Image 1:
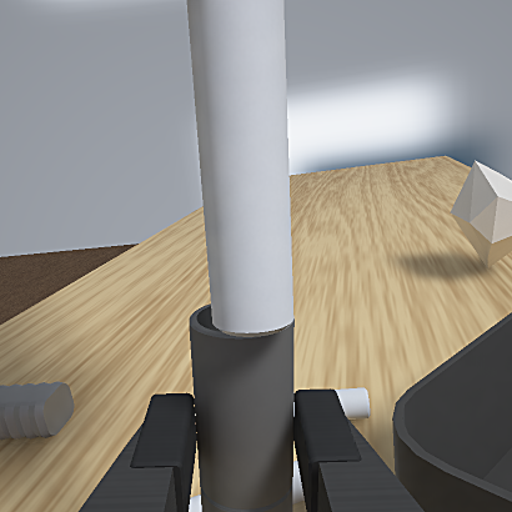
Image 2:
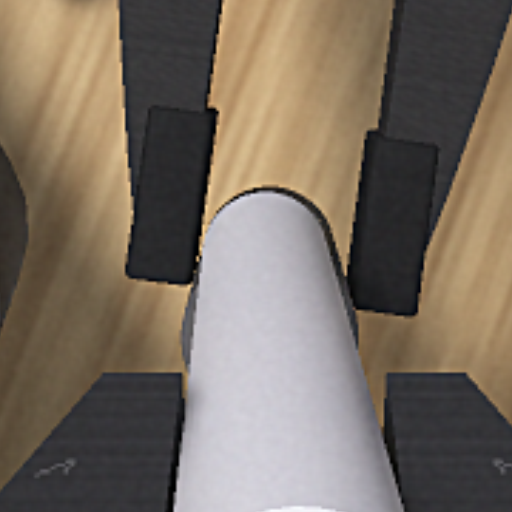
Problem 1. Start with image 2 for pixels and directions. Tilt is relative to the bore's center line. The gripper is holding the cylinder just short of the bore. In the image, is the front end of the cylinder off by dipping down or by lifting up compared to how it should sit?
up
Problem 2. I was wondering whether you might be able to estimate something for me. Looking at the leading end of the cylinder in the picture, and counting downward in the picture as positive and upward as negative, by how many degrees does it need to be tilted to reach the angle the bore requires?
+3°
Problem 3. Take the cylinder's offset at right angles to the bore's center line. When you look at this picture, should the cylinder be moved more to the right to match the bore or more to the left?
right
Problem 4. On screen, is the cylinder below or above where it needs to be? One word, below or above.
above
